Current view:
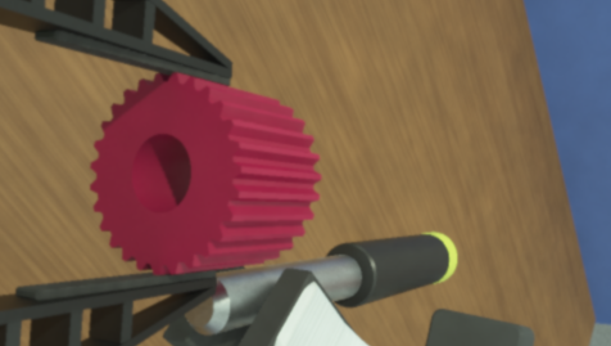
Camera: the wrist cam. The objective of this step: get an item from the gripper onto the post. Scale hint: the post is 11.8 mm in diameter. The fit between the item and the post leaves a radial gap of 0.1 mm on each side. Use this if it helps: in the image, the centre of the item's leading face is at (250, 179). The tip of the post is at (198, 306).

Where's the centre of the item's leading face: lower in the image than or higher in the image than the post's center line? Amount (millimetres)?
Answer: higher, 23 mm
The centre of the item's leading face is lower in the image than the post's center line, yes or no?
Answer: no
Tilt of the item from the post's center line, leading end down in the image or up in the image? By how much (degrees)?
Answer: down, 1°
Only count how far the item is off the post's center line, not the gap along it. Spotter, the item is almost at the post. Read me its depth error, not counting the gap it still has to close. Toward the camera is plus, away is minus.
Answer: +17 mm
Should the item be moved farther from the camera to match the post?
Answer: Yes
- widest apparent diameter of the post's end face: 41 px
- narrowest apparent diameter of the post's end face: 31 px
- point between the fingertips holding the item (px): (214, 177)
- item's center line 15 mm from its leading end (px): (181, 174)
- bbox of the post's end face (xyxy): [182, 286, 213, 326]
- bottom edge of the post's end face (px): (199, 326)
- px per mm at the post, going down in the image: 5.2
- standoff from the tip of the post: 2 mm
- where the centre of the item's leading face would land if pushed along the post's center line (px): (258, 180)
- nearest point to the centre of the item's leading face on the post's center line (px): (189, 308)
